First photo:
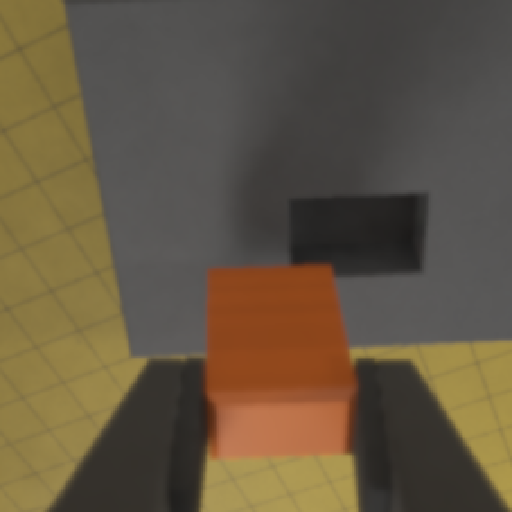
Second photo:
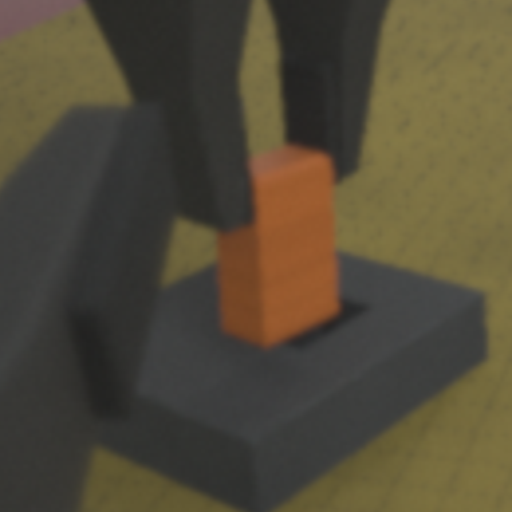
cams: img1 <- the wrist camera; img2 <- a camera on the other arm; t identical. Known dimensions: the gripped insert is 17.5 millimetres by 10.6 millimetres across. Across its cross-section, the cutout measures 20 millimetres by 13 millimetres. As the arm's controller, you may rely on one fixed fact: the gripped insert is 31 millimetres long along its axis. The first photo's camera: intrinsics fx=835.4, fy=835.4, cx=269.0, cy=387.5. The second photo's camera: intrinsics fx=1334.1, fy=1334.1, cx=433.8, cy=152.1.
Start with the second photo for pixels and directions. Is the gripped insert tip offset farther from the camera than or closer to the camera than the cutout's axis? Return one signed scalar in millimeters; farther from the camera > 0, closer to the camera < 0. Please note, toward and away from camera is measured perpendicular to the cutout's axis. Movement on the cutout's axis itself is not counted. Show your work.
The second photo: tip at (281, 327), cutout at (311, 318)
The first photo: tip at (269, 293), cutout at (357, 237)
Let g be the gap along the axis, d the offset away from the second photo's camera, and s the offset to the right in the second photo
s ≈ -5.4 mm
In the second photo it looks -1.1 mm out along the axis: 0.9 g + 0.44 d + 0.01 s = -1.1
In the first photo it looks -14.2 mm across the axis (right is positive): 0.83 d + 0.56 s = -14.2
Solving: g = 5.4 mm, d = -13.5 mm
Answer: -13.5

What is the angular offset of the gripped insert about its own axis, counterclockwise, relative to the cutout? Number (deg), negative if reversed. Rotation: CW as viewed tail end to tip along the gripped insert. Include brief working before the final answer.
Across its tip, its midline runs from (249, 342) to (312, 312)
Matched to the cutout, that would run from (251, 342) to (310, 312)
So it's rolled about 2° clockwise
Answer: -2

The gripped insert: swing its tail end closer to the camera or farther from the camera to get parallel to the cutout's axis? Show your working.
Tip at (281, 327)
30 mm back along its center line: (272, 163)
If it were straight, that would be at (268, 165)
The difference has a component of 2.1 px farther from the camera
At about 2.01 px/mm, that's 2.1 / 2.01 = 1.0 mm
Its tail end leans asin(1.0 / 30) = 2° that way, so its tip points closer to the camera
Answer: Closer
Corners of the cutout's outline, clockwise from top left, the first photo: (288, 200), (429, 193), (422, 272), (291, 278)
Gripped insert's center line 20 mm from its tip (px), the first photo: (277, 376)
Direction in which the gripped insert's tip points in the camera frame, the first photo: [-0.05, -0.62, 0.78]
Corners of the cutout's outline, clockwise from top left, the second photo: (248, 330), (320, 290), (372, 306), (300, 348)
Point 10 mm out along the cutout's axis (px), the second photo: (307, 268)
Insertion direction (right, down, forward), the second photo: [0.04, 0.94, 0.33]
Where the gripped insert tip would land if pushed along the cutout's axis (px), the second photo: (283, 355)
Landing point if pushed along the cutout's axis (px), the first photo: (268, 274)

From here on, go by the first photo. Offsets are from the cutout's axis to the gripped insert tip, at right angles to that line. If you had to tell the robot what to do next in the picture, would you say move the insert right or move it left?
I'd say move it right.
